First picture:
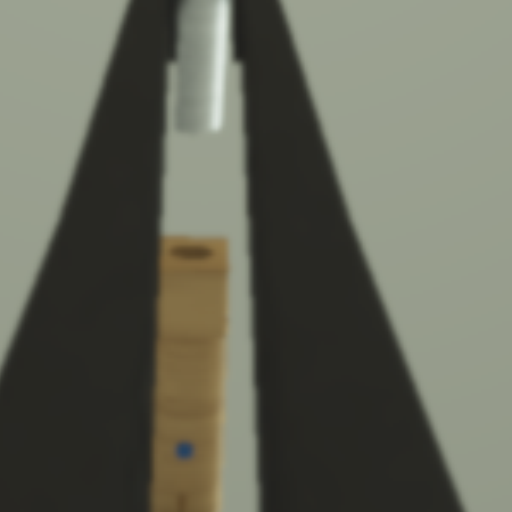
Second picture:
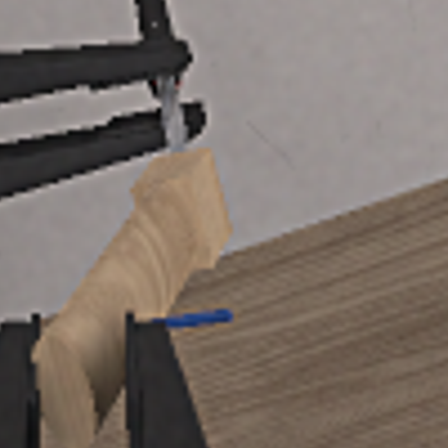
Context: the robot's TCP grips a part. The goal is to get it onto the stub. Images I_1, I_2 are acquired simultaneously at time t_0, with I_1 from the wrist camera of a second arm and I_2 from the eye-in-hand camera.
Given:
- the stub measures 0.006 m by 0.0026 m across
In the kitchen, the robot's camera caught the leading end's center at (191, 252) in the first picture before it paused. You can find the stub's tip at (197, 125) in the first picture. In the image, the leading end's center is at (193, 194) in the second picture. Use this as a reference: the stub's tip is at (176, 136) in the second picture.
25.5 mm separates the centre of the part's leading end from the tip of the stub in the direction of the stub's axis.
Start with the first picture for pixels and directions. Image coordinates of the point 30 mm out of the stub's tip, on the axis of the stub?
(190, 277)

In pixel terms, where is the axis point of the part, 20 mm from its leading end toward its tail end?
(186, 379)

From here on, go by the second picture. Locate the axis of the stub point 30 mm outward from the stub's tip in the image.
(190, 207)

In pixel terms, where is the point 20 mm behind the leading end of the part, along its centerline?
(149, 261)

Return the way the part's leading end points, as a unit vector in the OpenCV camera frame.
[0.28, -0.18, 0.94]

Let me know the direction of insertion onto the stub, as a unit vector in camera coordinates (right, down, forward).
[0.00, -0.13, 0.99]

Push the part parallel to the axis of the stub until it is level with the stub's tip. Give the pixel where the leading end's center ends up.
(181, 136)

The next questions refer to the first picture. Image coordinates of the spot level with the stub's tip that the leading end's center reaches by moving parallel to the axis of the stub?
(197, 121)

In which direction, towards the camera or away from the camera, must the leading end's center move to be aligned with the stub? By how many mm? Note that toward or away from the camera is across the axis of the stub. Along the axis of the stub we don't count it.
Towards, 0.6 mm

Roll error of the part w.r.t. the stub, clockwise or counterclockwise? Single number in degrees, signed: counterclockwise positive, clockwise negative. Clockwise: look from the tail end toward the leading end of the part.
11.1

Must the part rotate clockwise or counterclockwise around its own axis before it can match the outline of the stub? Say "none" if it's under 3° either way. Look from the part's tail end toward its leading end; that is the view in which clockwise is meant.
Clockwise

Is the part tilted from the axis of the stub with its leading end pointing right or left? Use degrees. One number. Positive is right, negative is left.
-0.8

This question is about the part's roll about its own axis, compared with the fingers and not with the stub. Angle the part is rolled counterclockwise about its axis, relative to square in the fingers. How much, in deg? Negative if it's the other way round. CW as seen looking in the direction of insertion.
14.9

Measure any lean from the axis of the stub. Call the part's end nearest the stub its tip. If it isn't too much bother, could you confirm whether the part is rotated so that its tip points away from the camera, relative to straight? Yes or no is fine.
Yes

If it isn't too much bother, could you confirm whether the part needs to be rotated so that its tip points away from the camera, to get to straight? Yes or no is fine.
No
